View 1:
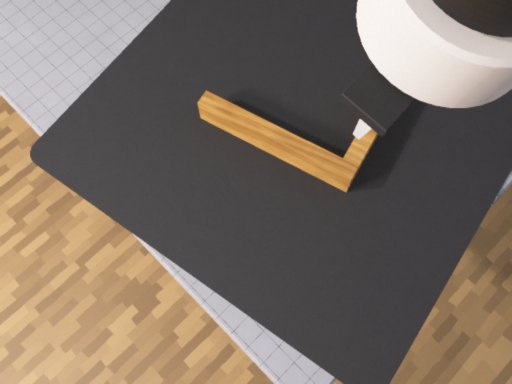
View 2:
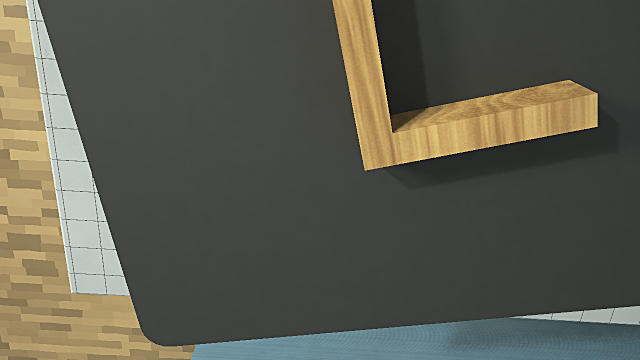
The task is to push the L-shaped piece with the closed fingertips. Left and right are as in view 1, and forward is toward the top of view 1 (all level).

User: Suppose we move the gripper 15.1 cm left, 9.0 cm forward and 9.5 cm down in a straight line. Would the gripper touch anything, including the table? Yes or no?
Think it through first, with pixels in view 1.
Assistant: Path of the gripper's tip: [359, 132] to [159, 93]
Height above the table: 15.9 cm to 6.4 cm
Nothing is in the way.
Answer: No
